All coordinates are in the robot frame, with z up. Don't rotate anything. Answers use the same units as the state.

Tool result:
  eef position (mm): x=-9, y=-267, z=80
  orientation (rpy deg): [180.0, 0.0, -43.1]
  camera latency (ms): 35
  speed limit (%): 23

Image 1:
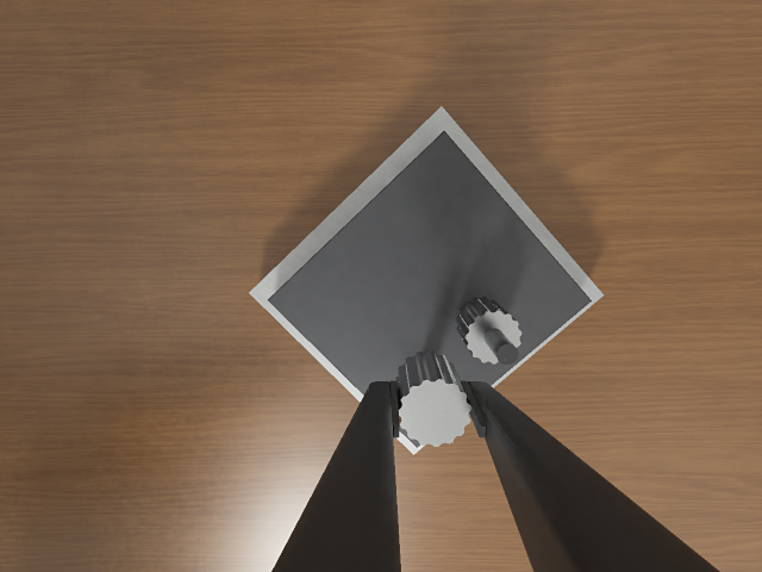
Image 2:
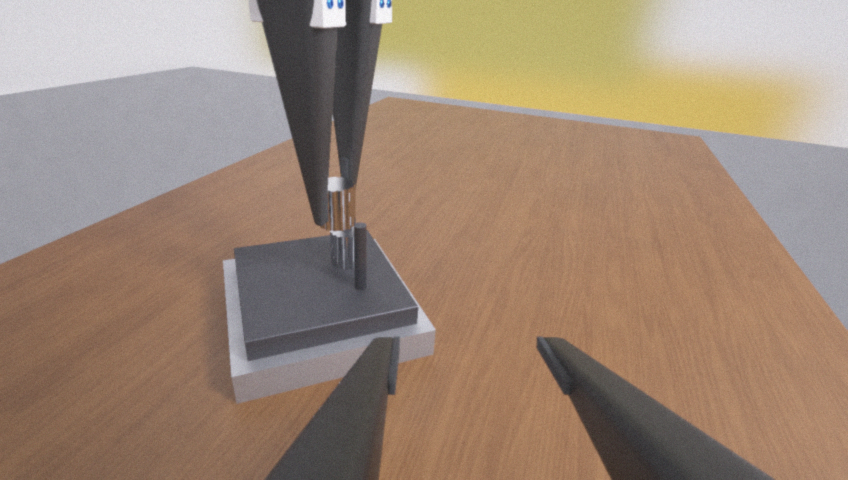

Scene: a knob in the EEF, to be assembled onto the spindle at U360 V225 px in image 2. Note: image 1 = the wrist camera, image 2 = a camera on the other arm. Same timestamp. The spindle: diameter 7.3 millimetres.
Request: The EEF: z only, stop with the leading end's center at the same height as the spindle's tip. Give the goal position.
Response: x=-9, y=-267, z=79
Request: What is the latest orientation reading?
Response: [180.0, 0.0, -43.1]
